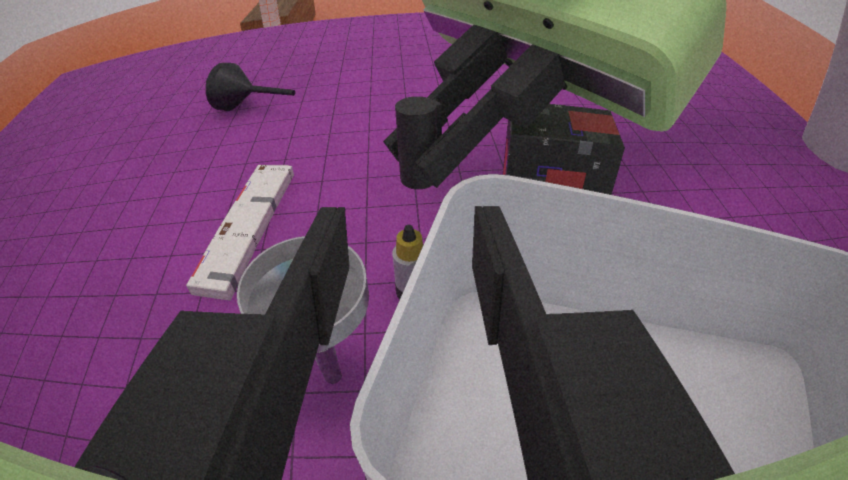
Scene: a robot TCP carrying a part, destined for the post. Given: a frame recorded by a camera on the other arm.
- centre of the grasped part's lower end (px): (418, 178)
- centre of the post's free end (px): (408, 227)
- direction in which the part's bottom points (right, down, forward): [0.04, 0.72, 0.69]
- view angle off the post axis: 47.1°
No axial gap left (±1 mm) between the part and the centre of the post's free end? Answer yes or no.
no
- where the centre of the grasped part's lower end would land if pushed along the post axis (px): (420, 220)
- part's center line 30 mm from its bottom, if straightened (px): (416, 118)
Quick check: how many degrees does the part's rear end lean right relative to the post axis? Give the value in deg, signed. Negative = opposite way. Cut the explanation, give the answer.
-0.4
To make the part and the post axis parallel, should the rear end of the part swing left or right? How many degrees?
right, 0.4°
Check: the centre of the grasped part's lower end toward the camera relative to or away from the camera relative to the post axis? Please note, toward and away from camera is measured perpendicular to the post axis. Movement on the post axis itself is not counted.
away
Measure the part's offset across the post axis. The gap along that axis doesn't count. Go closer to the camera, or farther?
Closer.
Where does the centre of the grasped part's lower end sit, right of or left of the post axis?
right
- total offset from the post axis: 7.1 mm
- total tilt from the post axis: 0.6°
